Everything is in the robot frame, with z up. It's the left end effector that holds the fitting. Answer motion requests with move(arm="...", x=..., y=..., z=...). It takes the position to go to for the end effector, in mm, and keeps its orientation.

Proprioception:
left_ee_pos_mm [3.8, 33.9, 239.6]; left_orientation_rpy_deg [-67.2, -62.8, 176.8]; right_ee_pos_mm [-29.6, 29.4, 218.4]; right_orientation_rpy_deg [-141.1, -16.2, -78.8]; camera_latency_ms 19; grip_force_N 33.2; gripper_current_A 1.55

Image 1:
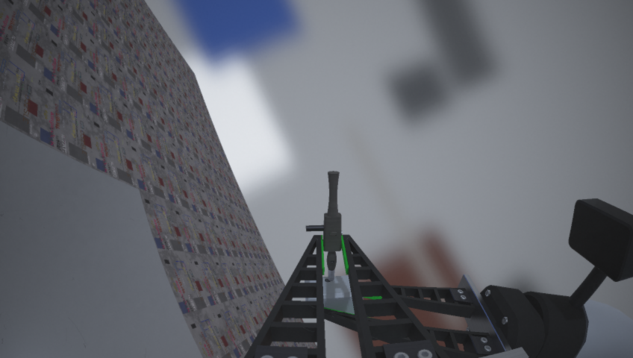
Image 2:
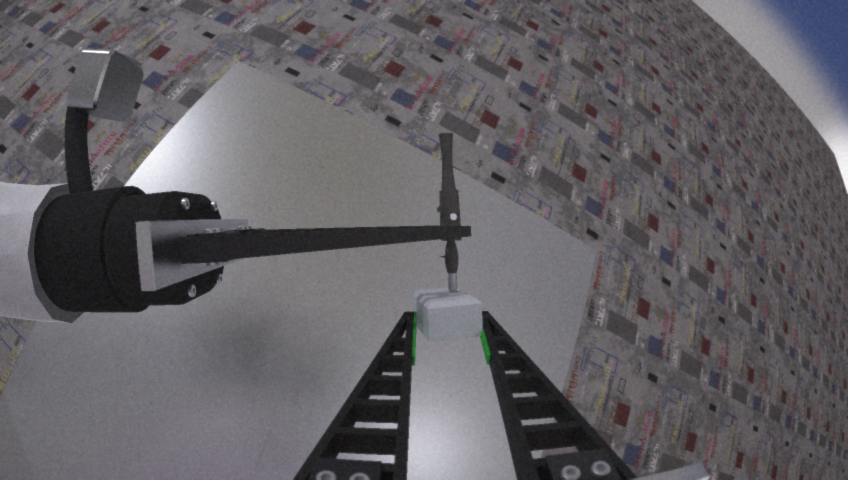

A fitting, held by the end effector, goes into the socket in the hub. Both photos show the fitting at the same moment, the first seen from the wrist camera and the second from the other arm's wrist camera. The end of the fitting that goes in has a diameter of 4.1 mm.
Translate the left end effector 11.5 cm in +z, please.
move(arm="left", x=3.8, y=33.9, z=354.6)
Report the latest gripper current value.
1.55 A
